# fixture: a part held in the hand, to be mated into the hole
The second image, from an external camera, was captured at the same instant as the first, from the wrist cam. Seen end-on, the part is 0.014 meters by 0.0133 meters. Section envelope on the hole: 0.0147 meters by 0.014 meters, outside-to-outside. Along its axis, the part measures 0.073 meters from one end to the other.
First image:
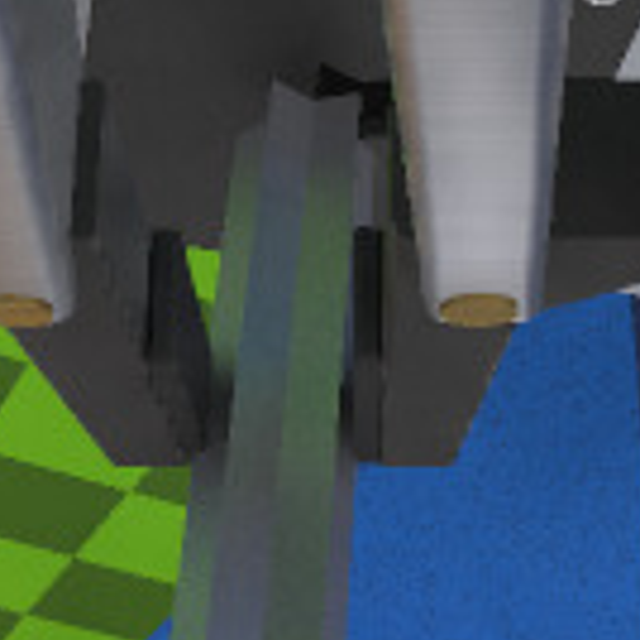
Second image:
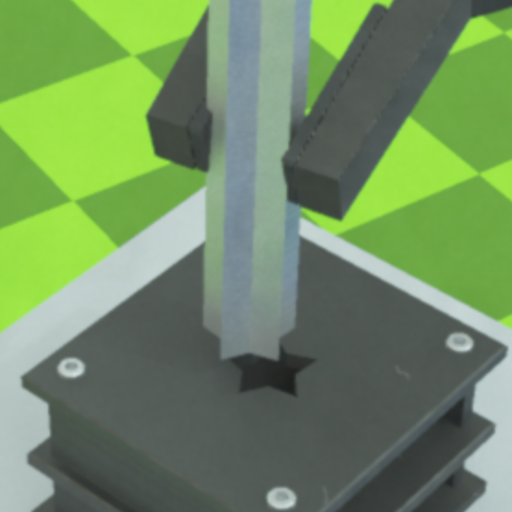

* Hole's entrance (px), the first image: (351, 110)
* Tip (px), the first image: (308, 130)
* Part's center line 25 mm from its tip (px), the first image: (289, 323)
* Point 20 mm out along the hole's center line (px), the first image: (347, 266)
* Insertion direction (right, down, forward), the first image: [0.02, -0.84, 0.54]
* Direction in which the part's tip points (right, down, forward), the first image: [0.05, -0.80, 0.59]
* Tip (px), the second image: (249, 335)
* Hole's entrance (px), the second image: (269, 367)
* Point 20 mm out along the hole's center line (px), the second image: (273, 267)
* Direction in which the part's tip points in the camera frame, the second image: [0.00, 0.77, 0.63]
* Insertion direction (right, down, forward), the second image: [0.00, 0.72, 0.69]
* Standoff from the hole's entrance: 3.8 mm
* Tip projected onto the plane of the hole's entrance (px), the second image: (248, 354)
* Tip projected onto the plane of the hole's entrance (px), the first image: (310, 102)

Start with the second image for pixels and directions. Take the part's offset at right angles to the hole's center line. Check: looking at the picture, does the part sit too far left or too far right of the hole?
Too far left

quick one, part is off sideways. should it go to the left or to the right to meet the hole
to the right

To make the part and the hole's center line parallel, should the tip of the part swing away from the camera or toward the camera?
Away

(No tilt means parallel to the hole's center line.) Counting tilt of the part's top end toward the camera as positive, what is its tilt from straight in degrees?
-4°

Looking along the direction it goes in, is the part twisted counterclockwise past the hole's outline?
Yes.

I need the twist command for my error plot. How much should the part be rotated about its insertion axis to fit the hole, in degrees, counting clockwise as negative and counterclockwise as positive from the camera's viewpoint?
-4°

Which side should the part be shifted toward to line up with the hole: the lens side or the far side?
the lens side

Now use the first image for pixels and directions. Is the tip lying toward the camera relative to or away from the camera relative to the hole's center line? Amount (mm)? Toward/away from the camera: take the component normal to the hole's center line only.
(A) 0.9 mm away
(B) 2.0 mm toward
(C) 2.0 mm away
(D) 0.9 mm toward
D
